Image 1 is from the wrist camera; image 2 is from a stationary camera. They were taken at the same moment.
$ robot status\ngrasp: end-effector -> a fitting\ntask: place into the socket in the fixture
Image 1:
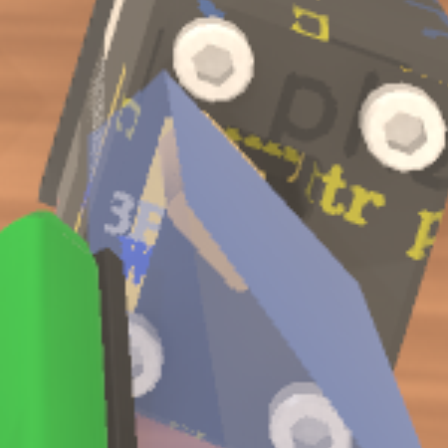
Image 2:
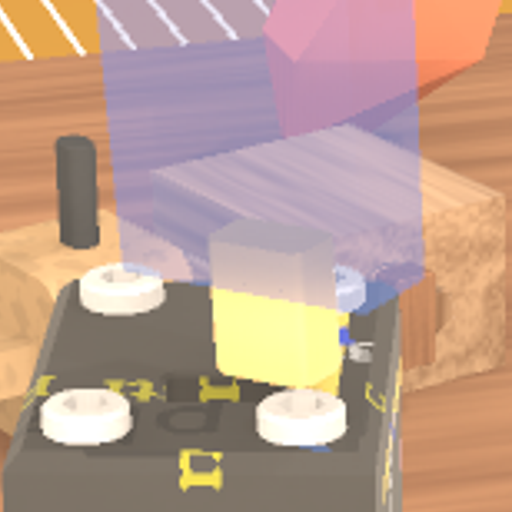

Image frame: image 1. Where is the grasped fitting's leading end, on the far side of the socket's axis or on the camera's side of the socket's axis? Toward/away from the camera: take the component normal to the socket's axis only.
camera's side

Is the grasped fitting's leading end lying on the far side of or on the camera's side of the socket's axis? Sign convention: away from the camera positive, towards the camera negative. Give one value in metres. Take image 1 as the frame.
-0.0020

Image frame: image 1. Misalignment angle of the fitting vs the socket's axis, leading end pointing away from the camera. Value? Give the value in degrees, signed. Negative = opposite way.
-1

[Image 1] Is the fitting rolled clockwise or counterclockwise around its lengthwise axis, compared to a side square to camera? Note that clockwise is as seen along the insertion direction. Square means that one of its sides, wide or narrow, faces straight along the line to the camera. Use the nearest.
counterclockwise

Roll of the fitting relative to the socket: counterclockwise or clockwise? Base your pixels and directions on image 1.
clockwise

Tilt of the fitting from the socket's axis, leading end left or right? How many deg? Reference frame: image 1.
left, 2°

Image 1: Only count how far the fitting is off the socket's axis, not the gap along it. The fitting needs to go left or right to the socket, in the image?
Right

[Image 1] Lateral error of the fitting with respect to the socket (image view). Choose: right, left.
Left
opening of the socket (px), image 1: [260, 175]
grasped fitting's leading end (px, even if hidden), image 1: [211, 162]
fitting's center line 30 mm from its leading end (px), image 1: [264, 406]
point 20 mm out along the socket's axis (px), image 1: [290, 316]
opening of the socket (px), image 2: [221, 386]
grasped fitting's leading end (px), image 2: [279, 370]
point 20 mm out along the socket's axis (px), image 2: [213, 124]
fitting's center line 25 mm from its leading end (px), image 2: [256, 38]
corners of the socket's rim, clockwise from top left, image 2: [166, 372], [283, 373], [278, 401], [159, 400]
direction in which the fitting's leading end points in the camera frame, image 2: [0.05, 0.90, 0.44]
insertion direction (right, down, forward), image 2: [0.01, 0.90, 0.44]
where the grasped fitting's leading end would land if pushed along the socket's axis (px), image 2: [279, 387]
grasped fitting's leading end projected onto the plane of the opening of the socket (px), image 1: [210, 154]
